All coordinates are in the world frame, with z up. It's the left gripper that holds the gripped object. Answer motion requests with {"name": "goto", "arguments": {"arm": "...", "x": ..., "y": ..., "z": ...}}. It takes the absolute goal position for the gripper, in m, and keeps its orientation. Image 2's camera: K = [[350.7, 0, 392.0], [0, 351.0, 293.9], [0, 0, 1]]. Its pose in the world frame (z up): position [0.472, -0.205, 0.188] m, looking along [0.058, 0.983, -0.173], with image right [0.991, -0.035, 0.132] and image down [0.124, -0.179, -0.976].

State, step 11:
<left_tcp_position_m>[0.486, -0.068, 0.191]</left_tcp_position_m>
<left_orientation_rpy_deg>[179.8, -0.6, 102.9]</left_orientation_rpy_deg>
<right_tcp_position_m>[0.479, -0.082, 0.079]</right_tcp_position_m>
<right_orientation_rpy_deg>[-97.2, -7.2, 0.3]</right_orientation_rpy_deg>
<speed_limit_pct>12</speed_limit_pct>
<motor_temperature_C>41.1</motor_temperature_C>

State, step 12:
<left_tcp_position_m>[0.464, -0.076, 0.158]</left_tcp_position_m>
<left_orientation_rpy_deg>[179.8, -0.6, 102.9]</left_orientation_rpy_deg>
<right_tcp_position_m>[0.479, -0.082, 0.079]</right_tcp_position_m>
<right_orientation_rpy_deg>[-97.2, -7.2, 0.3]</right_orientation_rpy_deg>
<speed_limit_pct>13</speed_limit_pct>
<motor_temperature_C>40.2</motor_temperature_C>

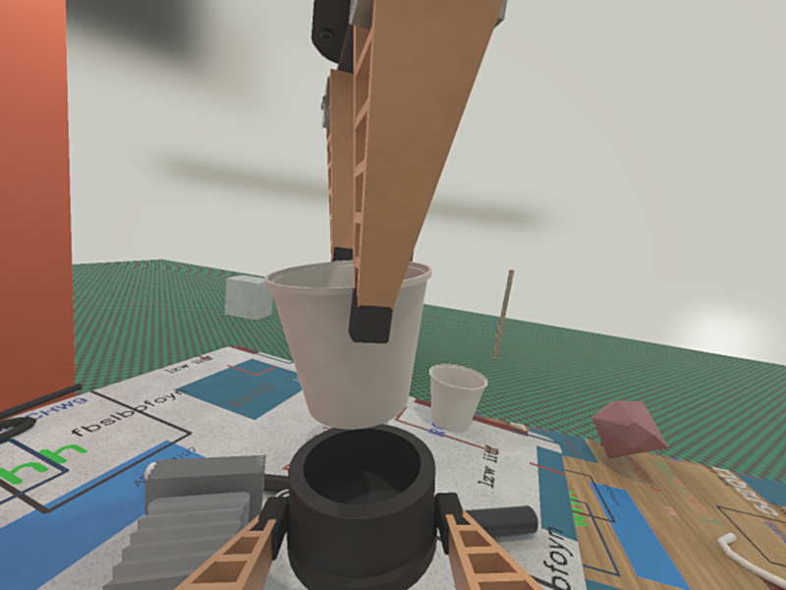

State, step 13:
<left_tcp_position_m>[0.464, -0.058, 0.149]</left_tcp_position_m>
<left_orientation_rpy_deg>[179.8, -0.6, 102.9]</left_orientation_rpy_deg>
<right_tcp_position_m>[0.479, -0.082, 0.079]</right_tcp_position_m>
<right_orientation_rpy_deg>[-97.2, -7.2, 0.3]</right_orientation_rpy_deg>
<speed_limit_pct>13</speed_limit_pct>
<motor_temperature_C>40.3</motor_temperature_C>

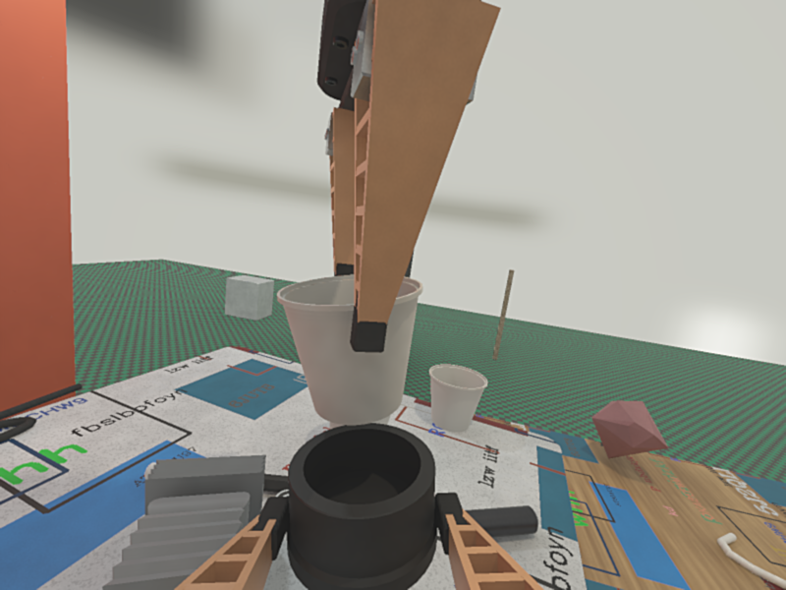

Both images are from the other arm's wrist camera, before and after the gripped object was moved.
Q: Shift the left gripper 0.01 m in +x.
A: {"name": "goto", "arguments": {"arm": "left", "x": 0.474, "y": -0.058, "z": 0.149}}
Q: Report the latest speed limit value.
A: 13%
